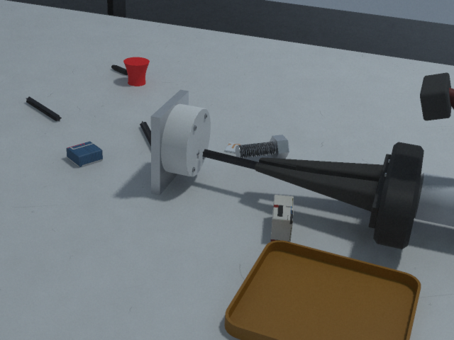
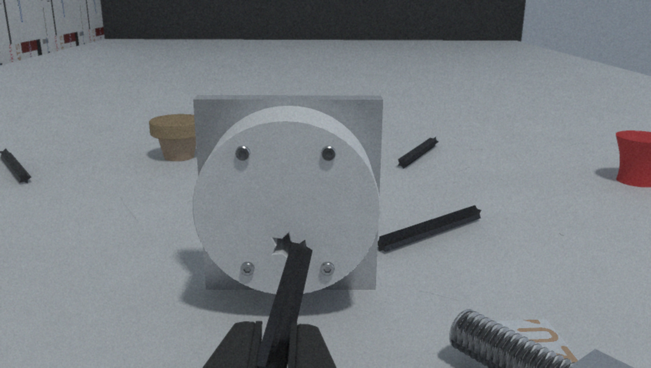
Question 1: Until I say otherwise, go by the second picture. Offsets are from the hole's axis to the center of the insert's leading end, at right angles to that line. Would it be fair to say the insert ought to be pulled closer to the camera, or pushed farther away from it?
pushed
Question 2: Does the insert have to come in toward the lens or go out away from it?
out
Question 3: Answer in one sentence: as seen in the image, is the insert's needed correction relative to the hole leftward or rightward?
Its needed correction is leftward.
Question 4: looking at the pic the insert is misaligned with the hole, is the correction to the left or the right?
to the left
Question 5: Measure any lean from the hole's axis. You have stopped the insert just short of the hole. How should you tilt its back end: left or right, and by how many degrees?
Right, 5°
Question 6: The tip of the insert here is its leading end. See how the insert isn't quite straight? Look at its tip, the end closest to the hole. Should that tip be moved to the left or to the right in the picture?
Left
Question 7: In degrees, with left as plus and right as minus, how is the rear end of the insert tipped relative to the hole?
+5°
